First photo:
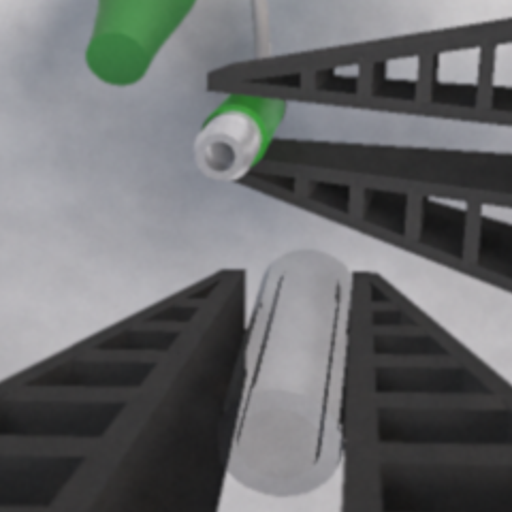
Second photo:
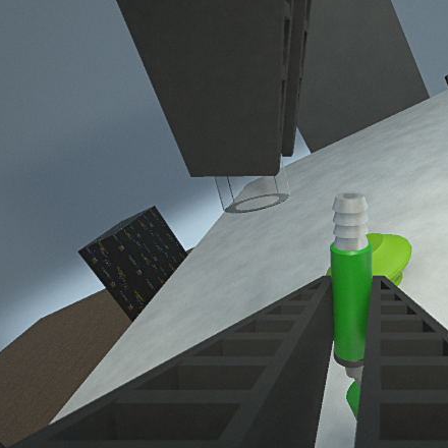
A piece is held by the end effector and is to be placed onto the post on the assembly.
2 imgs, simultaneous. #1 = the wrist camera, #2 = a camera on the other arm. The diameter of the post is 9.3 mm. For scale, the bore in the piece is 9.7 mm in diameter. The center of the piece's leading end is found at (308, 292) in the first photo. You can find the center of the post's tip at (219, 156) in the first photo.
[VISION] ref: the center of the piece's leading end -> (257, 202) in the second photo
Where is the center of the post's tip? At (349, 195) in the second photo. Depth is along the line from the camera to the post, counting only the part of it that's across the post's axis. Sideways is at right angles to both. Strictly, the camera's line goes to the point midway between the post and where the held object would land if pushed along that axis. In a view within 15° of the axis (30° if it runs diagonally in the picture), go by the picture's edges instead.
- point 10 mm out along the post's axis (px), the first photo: (208, 172)
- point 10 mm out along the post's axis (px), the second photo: (348, 157)
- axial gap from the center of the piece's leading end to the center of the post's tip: 3 mm
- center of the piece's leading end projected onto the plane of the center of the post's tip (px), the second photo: (258, 215)
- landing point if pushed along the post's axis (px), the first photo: (309, 284)

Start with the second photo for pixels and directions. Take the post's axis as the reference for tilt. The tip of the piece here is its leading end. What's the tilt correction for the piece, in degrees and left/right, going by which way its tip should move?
9° left

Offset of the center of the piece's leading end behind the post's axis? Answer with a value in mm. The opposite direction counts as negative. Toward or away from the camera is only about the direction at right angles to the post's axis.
-11

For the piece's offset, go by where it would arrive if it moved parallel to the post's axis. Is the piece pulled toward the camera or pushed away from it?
pulled

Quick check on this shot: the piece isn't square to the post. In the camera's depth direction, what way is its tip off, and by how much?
Toward the camera, 4°

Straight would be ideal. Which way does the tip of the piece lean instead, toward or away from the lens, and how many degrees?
Toward the lens, 4°

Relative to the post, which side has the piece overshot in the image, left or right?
Left

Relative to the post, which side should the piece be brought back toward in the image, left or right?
Right
